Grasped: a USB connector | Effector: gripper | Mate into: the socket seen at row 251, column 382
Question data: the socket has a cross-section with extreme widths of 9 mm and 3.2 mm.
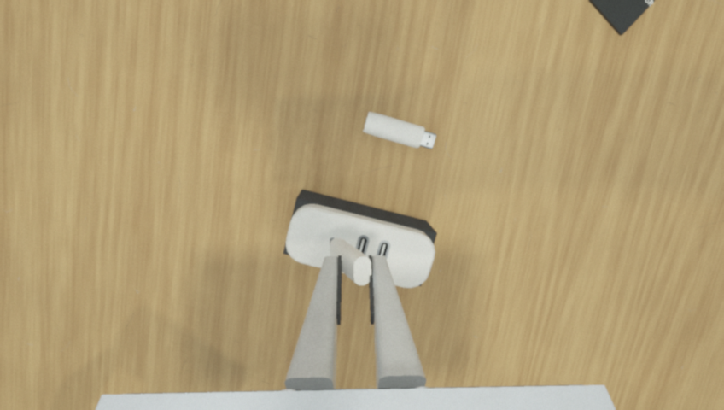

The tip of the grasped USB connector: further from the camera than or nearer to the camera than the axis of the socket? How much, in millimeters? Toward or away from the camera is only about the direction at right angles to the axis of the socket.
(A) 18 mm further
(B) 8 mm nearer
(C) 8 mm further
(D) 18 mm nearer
B

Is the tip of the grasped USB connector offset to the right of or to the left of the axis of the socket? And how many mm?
left, 22 mm

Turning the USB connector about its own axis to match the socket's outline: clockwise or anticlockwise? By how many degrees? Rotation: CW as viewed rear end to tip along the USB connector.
clockwise, 15°

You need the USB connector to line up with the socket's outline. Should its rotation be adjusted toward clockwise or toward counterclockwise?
It should be adjusted toward clockwise.

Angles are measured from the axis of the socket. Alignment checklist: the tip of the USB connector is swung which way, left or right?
left

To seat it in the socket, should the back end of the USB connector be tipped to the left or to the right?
left
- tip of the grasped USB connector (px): (332, 246)
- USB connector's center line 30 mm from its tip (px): (356, 265)
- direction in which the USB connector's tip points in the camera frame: [-0.36, -0.14, 0.92]
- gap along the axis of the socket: 8 mm
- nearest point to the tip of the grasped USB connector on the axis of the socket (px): (384, 257)
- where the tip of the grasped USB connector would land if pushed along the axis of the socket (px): (332, 241)
